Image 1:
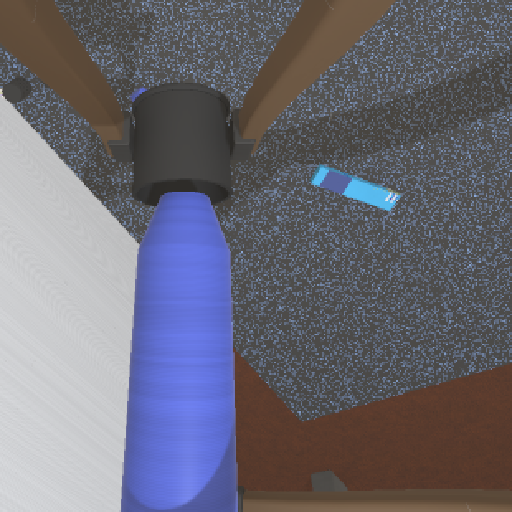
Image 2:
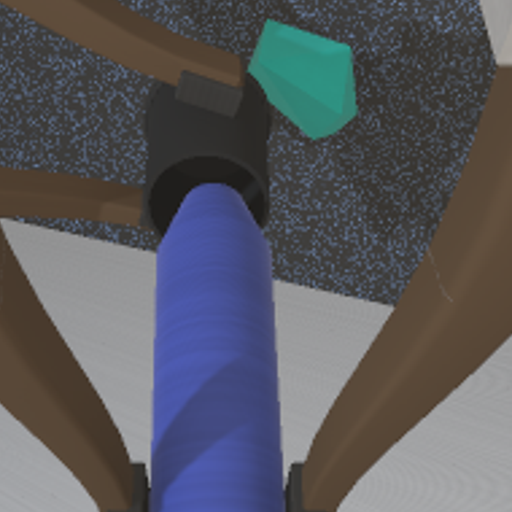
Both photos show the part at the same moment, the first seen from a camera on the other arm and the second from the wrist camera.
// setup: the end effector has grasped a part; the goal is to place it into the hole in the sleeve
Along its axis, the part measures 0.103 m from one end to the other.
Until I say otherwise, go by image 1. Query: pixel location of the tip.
[184, 198]

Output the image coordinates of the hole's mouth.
[182, 195]

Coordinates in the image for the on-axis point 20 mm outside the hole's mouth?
[183, 256]

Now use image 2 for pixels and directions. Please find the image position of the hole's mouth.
[206, 208]

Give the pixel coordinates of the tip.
[213, 208]

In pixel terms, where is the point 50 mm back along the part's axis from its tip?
[215, 369]

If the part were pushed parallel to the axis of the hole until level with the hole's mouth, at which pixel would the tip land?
[213, 207]

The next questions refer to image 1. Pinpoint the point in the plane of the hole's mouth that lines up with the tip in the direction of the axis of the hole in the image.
[184, 196]

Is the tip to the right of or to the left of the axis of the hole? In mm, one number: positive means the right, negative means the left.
+0.8

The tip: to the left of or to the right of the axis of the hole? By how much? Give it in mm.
right, 0.8 mm

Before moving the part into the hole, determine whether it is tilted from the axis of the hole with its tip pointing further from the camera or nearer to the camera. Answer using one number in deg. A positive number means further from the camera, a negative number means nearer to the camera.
-2

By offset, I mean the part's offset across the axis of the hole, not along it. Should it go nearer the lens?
Yes

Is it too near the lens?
No

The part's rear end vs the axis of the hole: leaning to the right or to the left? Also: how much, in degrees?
left, 2 degrees

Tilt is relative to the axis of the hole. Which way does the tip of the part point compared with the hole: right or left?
Right

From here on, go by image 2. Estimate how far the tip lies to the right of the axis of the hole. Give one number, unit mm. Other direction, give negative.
+1.7

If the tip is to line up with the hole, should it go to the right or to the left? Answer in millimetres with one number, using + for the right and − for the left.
-1.7
